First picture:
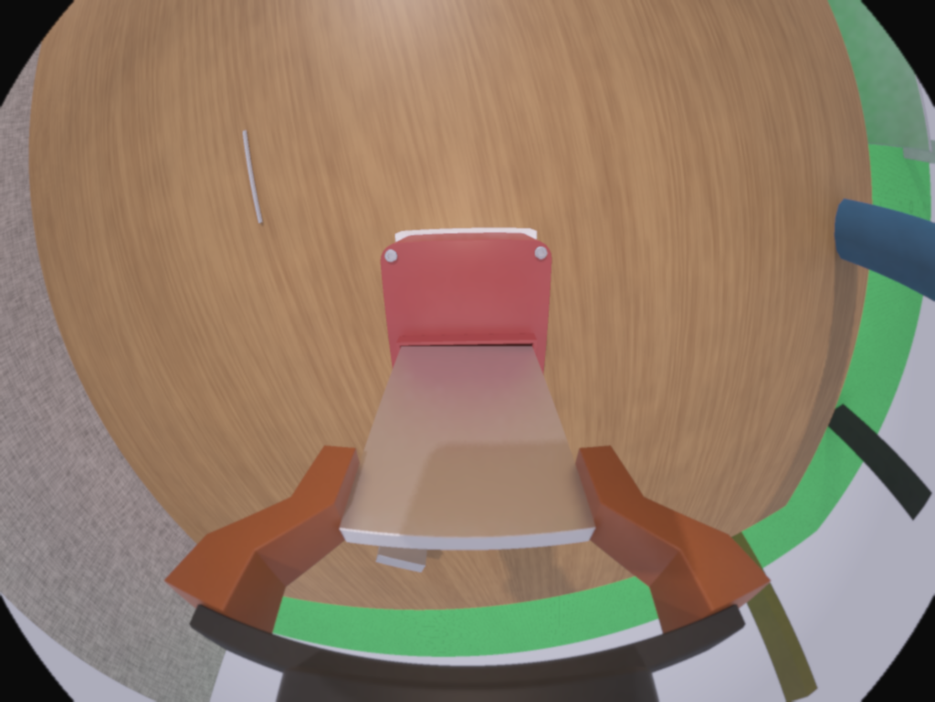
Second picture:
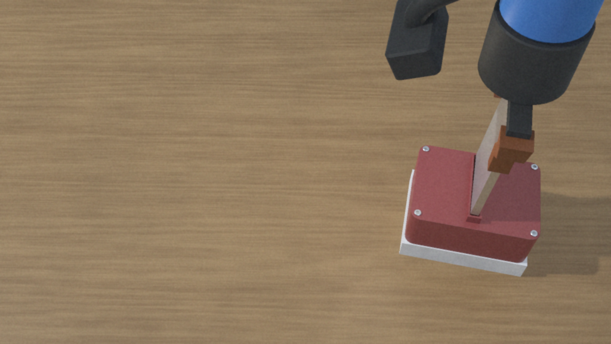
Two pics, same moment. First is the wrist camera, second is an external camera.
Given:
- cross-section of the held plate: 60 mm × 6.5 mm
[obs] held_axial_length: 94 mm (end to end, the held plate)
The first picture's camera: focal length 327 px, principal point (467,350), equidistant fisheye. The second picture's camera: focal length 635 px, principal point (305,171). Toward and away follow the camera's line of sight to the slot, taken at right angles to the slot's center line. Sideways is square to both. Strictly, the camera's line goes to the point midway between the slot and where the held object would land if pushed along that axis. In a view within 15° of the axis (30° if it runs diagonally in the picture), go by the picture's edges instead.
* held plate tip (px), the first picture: (466,352)
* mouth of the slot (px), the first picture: (466,352)
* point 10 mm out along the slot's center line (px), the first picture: (466,362)
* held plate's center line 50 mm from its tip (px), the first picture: (467,424)
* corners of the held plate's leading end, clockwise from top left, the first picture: (401,346), (532,346), (530,358), (402,358)
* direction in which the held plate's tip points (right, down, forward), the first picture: [0.00, -0.46, 0.89]
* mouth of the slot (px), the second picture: (477,184)
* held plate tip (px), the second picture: (477,184)
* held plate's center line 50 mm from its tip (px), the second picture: (494,147)
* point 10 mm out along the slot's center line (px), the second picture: (479,177)
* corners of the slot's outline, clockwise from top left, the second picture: (474,154), (483,156), (479,216), (470,214)
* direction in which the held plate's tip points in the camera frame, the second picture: [-0.04, 0.57, 0.82]
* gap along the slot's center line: 0.4 mm
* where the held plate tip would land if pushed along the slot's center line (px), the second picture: (477,184)
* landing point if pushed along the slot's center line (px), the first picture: (466,352)
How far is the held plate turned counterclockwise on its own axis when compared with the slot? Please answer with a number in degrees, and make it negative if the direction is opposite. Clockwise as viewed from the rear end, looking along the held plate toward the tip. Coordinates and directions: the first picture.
-1
